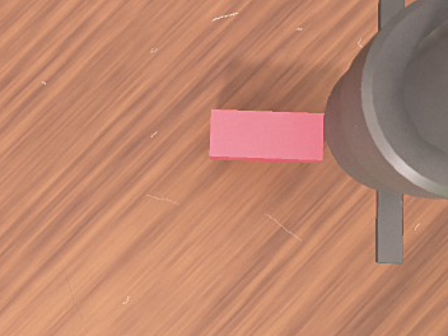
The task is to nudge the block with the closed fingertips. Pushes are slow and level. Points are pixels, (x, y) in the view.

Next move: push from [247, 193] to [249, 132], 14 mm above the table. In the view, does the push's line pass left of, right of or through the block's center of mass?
Left of it

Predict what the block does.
It slides, and turns clockwise by about 30° (seen from above).
